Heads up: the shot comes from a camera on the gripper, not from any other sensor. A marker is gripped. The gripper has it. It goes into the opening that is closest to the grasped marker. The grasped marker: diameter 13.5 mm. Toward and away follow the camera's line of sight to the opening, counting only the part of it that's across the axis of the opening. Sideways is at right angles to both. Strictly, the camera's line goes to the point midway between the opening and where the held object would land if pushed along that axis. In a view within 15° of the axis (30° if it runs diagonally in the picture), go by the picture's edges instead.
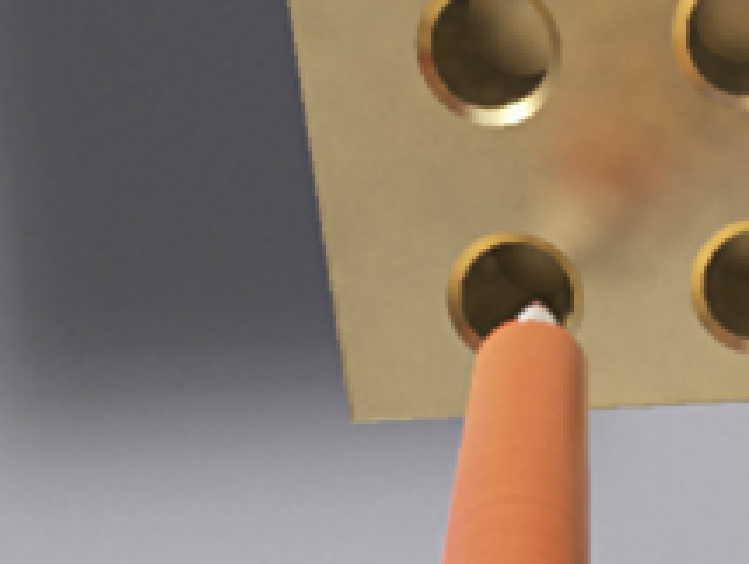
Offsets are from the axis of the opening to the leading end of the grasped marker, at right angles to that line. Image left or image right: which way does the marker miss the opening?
Image right
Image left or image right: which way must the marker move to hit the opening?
Image left
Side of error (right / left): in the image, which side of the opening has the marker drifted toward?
Right
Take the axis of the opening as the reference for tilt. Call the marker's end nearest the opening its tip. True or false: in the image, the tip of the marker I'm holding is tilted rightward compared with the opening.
False
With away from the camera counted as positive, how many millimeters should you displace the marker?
3.1 mm
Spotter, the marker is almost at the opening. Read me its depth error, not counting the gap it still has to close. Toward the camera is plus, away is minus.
+3.1 mm
